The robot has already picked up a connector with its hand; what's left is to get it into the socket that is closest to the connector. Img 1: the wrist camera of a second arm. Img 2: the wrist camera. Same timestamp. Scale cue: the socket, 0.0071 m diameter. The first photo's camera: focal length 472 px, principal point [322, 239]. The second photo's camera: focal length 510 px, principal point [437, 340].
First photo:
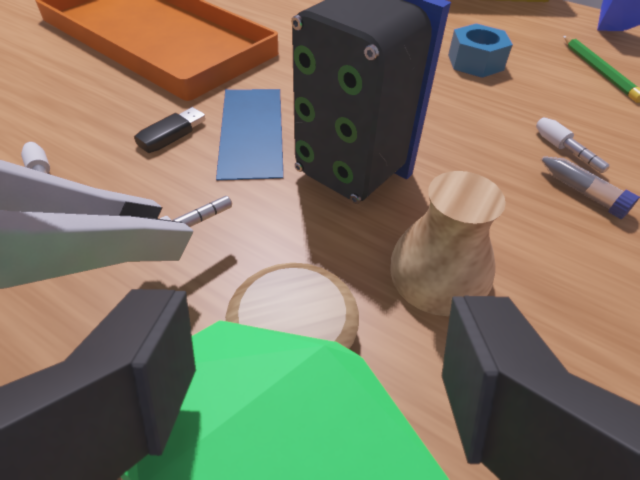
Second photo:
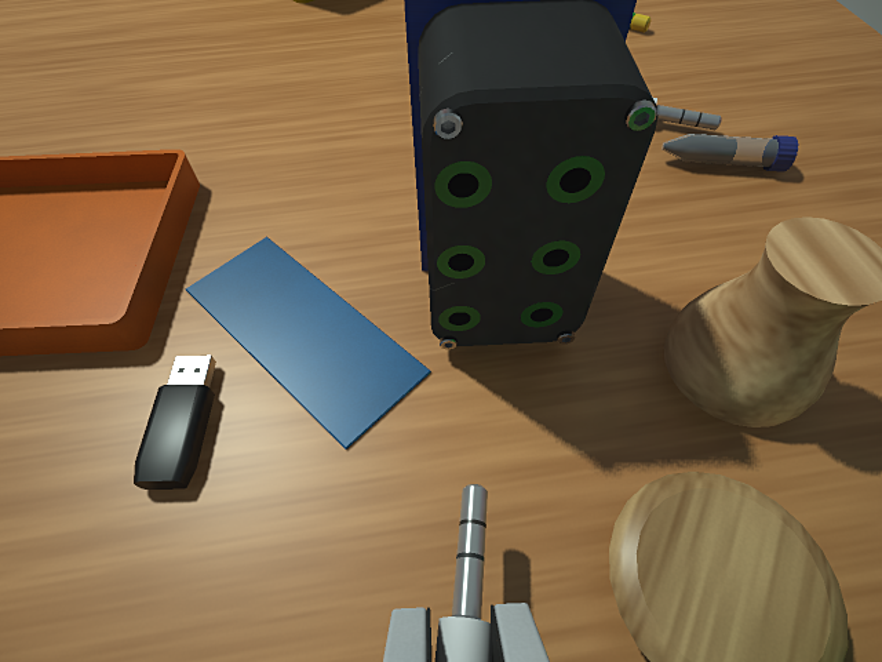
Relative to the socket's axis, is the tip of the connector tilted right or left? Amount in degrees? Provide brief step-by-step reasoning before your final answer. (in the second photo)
Tip at [475, 487]
30 mm back along its center line: [466, 622]
If it were straight, that would be at [487, 625]
The difference has a component of 20.5 px left
At about 4.68 px/mm, that's 20.5 / 4.68 = 4.4 mm
Its tail end leans asin(4.4 / 30) = 8° that way, so its tip points right
Final answer: right, 8 degrees

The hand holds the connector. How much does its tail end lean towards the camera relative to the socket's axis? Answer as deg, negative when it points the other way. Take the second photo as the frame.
5

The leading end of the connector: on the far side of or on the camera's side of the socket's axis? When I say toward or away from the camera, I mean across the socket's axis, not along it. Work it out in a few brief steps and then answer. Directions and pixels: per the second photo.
The second photo: tip at [475, 487], socket at [459, 318]
The first photo: tip at [229, 200], socket at [304, 151]
Let g be the gap along the axis, d the offset away from the second photo's camera, and s the offset to the right in the second photo
s ≈ 0.4 mm
In the second photo it looks 42.0 mm out along the axis: 0.81 g + 0.59 d = 42.0
In the first photo it looks -1.6 mm across the axis (down is positive): 0.69 d + 0.72 s = -1.6
Solving: g = 53.8 mm, d = -2.7 mm
Final answer: camera's side
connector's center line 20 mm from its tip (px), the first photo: [191, 218]
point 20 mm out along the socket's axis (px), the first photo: [279, 169]
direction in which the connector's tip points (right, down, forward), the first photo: [0.74, -0.43, 0.51]
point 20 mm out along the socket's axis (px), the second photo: [464, 374]
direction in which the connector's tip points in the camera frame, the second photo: [0.11, -0.78, 0.61]
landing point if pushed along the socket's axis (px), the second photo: [460, 313]
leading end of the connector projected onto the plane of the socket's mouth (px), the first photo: [305, 147]
